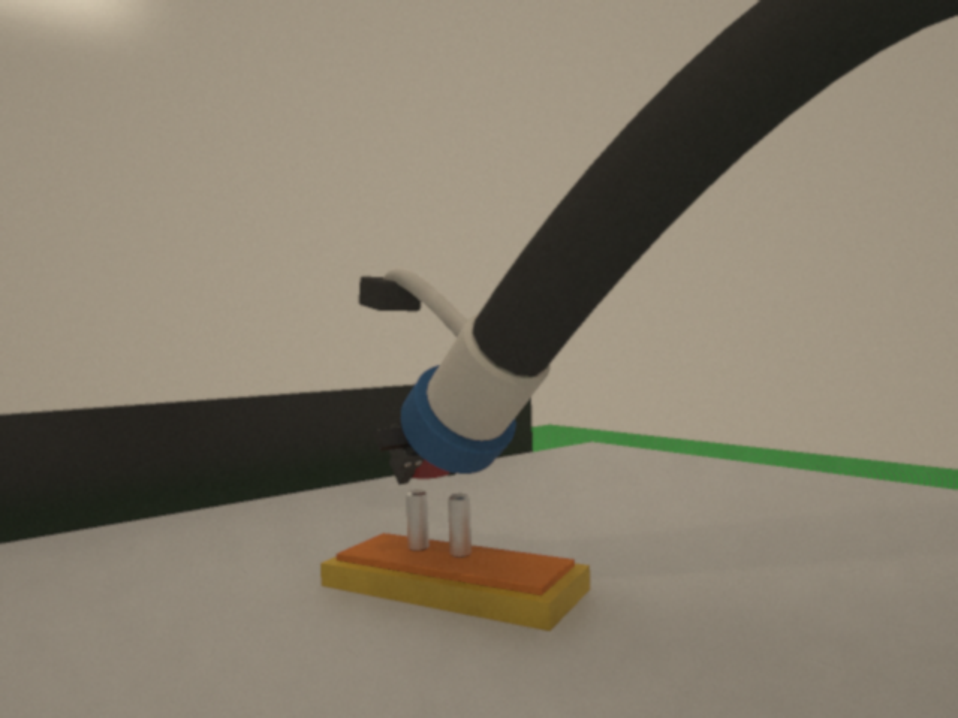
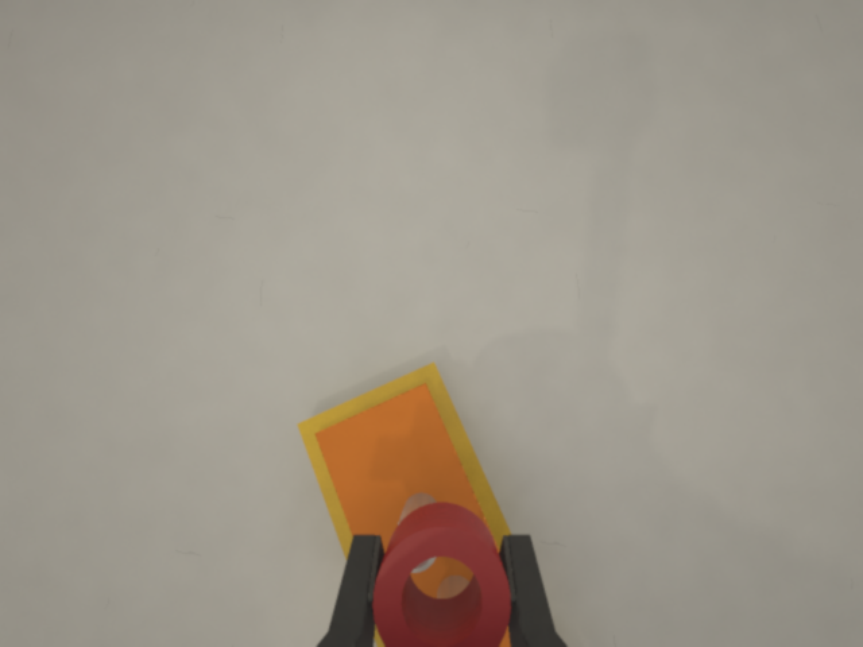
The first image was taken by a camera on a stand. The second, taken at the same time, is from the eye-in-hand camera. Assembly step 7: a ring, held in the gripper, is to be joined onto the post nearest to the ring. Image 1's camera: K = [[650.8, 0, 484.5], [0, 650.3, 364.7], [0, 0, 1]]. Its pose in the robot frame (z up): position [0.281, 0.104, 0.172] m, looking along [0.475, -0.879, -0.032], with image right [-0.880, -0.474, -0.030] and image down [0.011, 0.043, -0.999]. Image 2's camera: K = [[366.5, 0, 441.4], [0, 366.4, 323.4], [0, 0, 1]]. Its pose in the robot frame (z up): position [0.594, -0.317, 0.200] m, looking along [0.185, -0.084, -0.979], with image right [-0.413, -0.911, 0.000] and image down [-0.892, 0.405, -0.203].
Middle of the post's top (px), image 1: [416, 490]
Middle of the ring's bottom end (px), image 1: [426, 473]
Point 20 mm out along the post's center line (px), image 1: [415, 463]
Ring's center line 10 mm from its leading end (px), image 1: [426, 460]
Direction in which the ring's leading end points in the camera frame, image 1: [0.01, 1.00, 0.06]
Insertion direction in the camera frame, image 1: [0.03, 1.00, 0.03]
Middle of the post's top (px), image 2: [414, 549]
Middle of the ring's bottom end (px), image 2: [441, 561]
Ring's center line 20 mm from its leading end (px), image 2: [441, 599]
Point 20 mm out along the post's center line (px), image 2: [409, 577]
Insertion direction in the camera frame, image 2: [0.00, 0.20, 0.98]
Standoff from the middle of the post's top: 11.2 mm
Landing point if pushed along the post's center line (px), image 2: [441, 547]
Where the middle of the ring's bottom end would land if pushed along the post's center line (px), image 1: [426, 488]
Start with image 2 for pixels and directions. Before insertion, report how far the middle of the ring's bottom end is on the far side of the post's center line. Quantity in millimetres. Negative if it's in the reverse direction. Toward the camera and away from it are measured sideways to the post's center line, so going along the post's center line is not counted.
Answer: -1.3
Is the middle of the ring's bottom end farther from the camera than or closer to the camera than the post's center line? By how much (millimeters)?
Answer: Closer, 1.3 mm
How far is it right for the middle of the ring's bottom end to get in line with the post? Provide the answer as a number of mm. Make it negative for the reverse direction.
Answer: -9.0
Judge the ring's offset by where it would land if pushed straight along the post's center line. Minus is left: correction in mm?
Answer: -9.0 mm
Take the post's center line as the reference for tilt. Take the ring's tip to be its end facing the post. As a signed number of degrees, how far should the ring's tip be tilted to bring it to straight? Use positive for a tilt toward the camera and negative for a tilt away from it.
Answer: -2°
